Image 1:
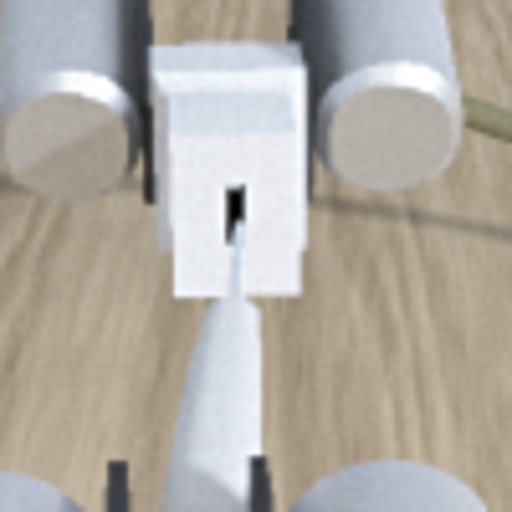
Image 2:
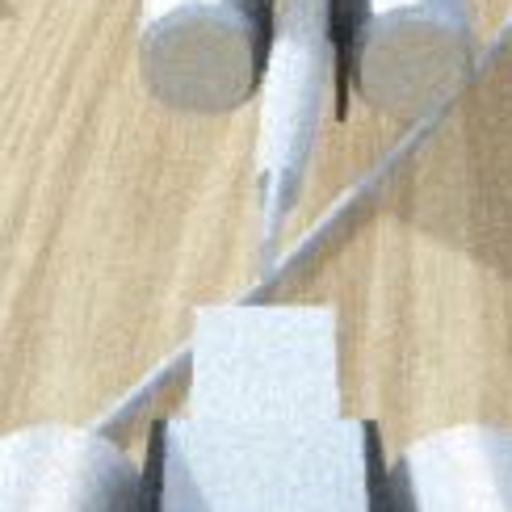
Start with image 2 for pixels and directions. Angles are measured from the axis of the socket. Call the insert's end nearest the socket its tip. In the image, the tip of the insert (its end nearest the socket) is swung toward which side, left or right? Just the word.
left
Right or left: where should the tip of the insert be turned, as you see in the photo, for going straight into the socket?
right
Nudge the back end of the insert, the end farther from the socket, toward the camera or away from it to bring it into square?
Toward the camera
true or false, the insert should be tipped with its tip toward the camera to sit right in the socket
false
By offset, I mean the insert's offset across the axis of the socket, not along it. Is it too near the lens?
Yes
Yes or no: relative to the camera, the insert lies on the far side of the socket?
No
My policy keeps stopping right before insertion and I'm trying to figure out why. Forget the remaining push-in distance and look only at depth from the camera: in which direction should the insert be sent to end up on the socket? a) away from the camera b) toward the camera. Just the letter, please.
a
